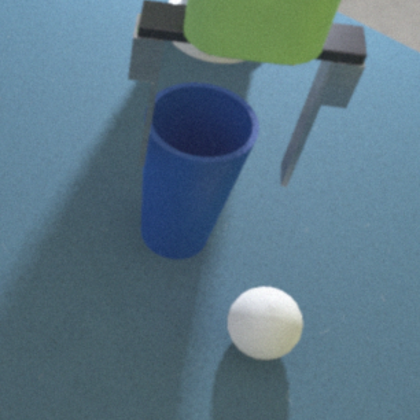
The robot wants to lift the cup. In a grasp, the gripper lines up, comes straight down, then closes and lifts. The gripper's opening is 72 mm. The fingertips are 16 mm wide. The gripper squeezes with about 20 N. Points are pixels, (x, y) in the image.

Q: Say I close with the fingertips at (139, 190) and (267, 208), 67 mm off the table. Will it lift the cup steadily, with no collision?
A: No
